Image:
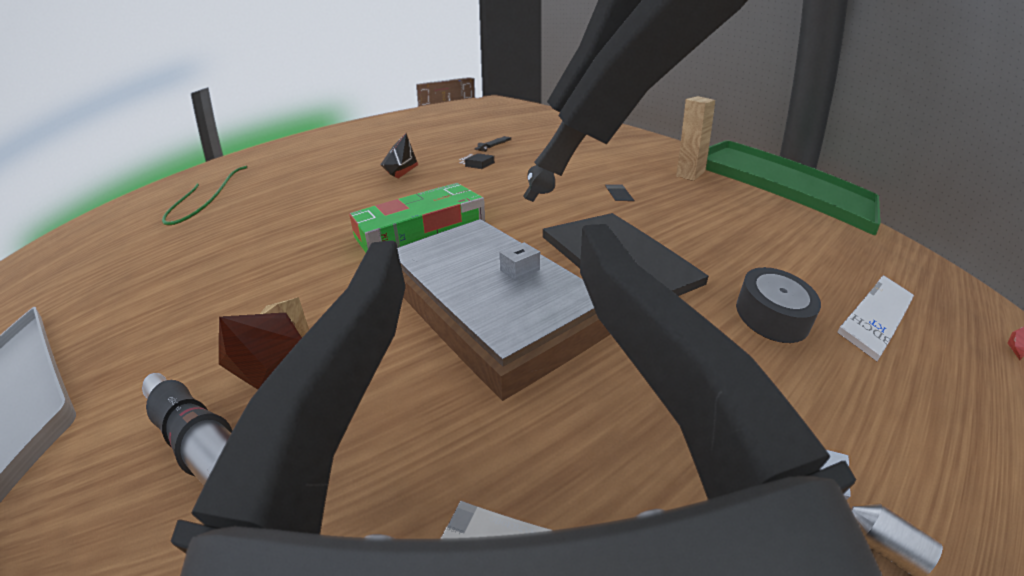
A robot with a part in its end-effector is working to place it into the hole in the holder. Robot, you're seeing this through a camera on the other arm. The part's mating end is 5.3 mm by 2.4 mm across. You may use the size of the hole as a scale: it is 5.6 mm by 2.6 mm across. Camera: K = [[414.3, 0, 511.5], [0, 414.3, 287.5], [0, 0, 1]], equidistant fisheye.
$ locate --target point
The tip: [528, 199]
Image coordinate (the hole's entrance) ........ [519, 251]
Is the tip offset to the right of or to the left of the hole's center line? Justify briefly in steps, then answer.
Tip at [528, 199], hole at [519, 251]
Gap along the axis ≈ 28.1 mm
Pushed straight in, it lands at [528, 256]
Its miss has a component of 8.7 px to the right
Scale that way ≈ 2.19 px/mm
Offset = 8.7 / 2.19 = 4.0 mm
Final answer: right
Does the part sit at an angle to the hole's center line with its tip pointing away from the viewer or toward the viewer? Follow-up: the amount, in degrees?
5° away
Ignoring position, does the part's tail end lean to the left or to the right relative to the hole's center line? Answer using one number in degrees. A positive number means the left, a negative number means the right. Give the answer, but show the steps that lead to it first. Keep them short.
Tip at [528, 199]
30 mm back along its center line: [566, 140]
If it were straight, that would be at [528, 129]
The difference has a component of 37.2 px to the right
At about 2.55 px/mm, that's 37.2 / 2.55 = 14.6 mm
Its tail end leans asin(14.6 / 30) = 29° that way, so its tip points to the left
Final answer: -29
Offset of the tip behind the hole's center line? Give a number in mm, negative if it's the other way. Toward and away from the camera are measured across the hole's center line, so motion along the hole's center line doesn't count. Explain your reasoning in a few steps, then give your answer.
Tip at [528, 199], hole at [519, 251]
Gap along the axis ≈ 28.1 mm
Pushed straight in, it lands at [528, 256]
Its miss has a component of 4.8 px toward the viewer
Scale that way ≈ 1.09 px/mm
Offset = 4.8 / 1.09 = 4.4 mm
Final answer: -4.4
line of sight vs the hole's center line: 60°
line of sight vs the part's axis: 67°
